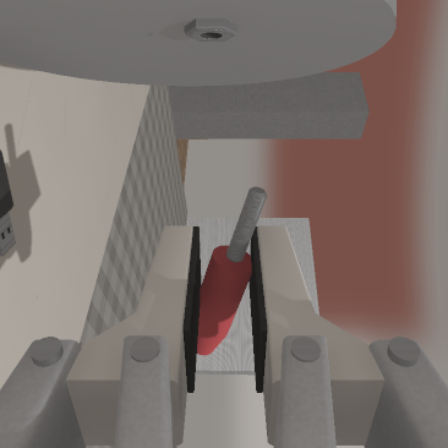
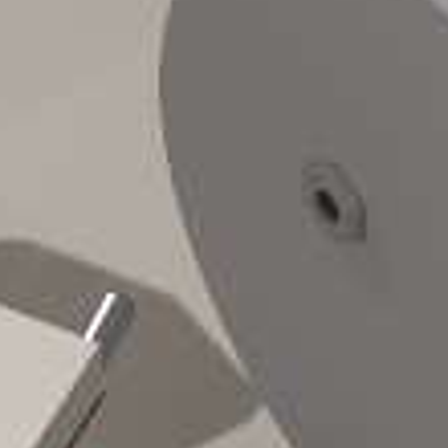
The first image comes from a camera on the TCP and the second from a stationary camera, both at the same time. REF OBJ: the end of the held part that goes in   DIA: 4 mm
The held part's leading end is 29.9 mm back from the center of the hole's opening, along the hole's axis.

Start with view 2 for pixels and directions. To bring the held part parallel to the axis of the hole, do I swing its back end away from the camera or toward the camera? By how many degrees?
0°
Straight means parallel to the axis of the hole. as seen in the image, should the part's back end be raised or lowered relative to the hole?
it should be raised.
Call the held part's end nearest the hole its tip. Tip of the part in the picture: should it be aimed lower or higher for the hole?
lower
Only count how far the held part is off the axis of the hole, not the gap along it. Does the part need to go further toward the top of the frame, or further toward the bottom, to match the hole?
Further toward the bottom
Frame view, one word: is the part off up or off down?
up
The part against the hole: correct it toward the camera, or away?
away
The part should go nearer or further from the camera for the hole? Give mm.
Further, 10 mm.
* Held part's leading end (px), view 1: [259, 190]
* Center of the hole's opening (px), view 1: [211, 35]
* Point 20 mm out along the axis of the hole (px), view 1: [211, 140]
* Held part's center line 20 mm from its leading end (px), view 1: [231, 265]
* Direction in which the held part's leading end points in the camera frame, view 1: [0.28, -0.84, -0.47]
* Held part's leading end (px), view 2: [121, 297]
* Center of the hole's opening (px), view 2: [327, 206]
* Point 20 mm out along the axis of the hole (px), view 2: [179, 294]
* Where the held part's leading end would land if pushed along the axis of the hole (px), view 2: [352, 162]
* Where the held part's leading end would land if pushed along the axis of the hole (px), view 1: [260, 41]
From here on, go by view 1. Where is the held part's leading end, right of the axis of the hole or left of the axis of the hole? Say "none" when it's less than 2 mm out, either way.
Right
